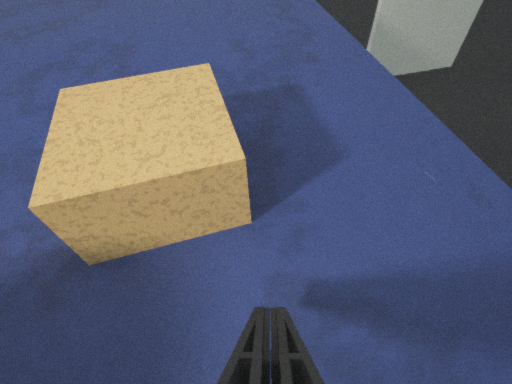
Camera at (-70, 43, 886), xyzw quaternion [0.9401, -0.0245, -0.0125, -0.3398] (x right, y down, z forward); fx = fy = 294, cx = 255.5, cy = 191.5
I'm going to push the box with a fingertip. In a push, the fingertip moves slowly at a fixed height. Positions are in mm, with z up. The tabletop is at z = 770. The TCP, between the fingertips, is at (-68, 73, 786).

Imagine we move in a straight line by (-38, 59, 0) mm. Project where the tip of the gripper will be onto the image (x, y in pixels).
(178, 187)

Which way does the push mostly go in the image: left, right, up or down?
up

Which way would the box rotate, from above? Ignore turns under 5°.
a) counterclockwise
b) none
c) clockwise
b
